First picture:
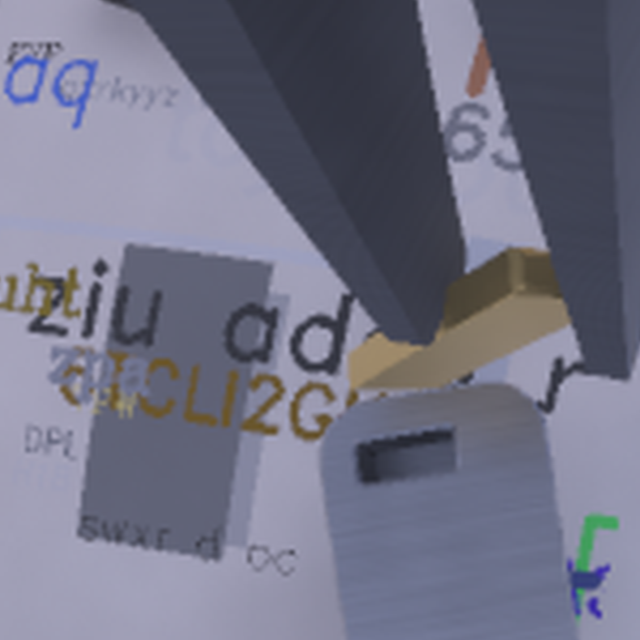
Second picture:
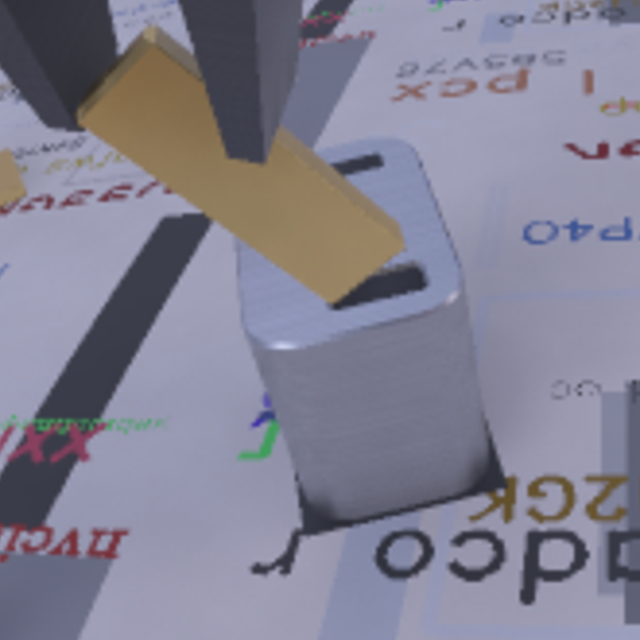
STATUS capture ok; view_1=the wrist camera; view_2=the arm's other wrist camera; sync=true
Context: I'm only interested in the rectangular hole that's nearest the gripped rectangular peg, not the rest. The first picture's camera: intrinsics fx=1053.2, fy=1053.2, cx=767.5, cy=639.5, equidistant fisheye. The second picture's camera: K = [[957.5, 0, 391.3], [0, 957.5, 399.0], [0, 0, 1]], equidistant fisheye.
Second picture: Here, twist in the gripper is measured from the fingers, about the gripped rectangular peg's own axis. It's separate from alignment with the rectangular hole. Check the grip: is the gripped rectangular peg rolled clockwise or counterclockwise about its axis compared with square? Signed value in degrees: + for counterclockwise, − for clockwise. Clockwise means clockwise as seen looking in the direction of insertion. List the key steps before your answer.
Across its tip, its midline runs from (334, 294) to (404, 239)
Square in the fingers, that would run from (335, 277) to (404, 256)
So it's rolled about 28° counterclockwise
=> 28
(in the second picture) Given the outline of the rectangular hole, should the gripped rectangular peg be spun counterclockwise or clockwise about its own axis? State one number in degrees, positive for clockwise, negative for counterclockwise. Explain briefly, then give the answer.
Across its tip, its midline runs from (334, 294) to (404, 239)
Matched to the rectangular hole, that would run from (334, 295) to (404, 238)
So it's rolled about 2° clockwise
=> -2
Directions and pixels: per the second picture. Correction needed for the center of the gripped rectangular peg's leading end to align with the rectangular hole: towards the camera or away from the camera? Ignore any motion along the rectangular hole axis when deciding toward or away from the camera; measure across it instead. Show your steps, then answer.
Tip at (368, 267), rectangular hole at (376, 285)
Gap along the axis ≈ 14.2 mm
Pushed straight in, it lands at (383, 330)
Its miss has a component of 45.6 px towards the camera
Scale that way ≈ 3.58 px/mm
Offset = 45.6 / 3.58 = 12.7 mm
=> away
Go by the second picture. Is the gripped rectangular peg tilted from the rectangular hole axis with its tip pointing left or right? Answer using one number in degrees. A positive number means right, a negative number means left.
32
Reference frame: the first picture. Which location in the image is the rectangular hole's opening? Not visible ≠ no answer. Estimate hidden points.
(405, 455)
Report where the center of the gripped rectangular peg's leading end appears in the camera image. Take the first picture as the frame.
(391, 372)
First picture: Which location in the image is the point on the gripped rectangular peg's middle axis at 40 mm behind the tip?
(512, 303)
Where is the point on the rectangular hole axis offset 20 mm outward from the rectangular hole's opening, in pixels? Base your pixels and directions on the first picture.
(392, 445)
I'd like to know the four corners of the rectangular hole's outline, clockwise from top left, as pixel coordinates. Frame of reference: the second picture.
(326, 284), (418, 261), (426, 286), (331, 309)
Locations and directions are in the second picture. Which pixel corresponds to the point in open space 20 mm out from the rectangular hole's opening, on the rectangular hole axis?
(355, 197)
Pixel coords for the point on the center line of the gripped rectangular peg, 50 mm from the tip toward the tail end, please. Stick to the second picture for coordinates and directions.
(133, 87)
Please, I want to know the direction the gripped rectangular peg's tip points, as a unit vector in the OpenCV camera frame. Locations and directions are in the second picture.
[0.64, 0.44, 0.63]
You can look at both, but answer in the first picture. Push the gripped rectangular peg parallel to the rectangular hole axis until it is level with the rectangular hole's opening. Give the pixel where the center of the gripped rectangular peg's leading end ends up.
(401, 385)
